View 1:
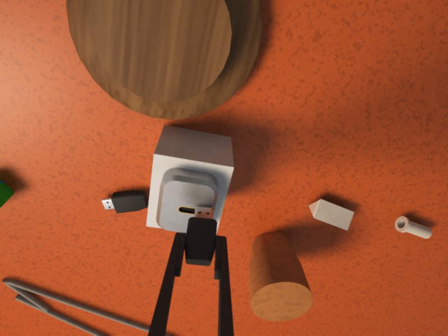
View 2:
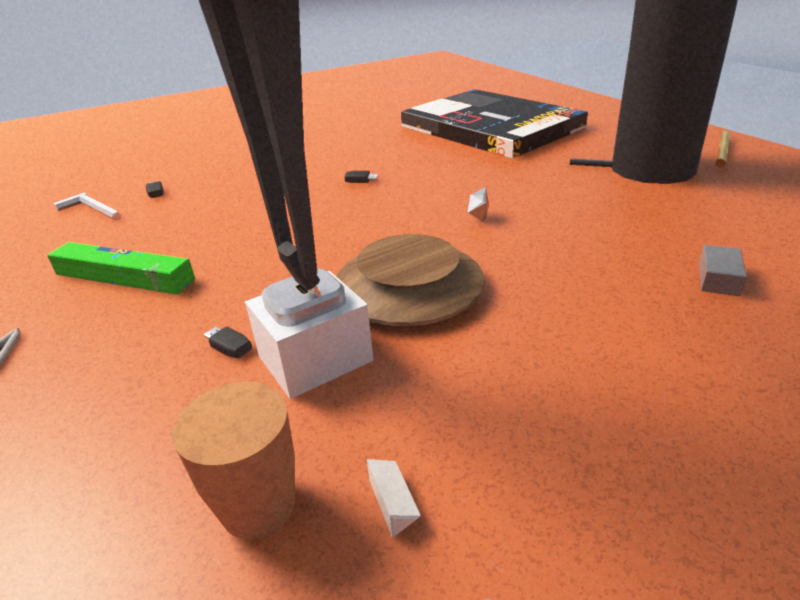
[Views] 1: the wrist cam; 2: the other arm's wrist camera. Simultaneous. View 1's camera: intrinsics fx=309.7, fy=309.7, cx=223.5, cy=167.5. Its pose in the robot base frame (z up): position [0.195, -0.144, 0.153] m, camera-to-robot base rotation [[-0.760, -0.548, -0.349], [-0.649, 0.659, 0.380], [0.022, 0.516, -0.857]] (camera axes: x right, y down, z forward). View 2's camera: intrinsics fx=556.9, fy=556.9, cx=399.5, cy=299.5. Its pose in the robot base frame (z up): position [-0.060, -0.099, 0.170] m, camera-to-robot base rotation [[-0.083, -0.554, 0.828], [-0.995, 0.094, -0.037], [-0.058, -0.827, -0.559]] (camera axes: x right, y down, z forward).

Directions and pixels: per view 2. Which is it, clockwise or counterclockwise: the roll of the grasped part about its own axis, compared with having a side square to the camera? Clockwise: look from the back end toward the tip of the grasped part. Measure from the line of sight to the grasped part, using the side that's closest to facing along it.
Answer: counterclockwise
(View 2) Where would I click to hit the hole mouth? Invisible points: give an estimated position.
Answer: (302, 289)
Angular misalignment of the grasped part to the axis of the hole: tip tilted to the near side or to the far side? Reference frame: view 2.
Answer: far side
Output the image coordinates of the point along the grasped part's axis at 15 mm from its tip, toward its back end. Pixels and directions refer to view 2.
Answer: (299, 267)
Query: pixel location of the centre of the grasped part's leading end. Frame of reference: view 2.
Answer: (315, 292)
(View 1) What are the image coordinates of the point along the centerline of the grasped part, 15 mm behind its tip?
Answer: (200, 238)
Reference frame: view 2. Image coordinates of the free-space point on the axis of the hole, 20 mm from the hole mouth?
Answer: (294, 248)
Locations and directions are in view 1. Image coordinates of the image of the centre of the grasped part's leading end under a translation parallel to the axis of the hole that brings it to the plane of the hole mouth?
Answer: (204, 207)
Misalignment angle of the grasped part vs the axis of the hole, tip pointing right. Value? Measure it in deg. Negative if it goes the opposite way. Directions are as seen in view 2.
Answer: 18.5
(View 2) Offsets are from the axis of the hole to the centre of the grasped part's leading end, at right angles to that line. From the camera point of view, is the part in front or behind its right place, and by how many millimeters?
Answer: In front, 5.4 mm
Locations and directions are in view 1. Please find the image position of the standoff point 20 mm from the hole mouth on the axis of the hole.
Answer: (184, 241)
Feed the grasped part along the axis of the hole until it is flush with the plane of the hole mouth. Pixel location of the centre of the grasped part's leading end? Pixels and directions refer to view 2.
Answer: (315, 293)
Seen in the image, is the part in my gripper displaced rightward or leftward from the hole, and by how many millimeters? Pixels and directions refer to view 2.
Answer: Rightward, 5.4 mm
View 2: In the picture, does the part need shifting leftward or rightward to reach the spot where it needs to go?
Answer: It needs shifting leftward.
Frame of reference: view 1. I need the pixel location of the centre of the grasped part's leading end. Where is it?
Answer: (204, 208)
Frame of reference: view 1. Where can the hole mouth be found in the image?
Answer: (188, 210)
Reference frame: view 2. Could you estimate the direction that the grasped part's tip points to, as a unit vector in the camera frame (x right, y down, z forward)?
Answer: [0.34, 0.66, 0.67]
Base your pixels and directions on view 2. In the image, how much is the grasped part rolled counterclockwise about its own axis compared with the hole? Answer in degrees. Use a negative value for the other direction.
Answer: 5.6
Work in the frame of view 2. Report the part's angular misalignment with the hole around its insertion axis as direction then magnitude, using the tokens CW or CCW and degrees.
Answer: CCW 5.6
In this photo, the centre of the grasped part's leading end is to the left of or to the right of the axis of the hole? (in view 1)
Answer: right
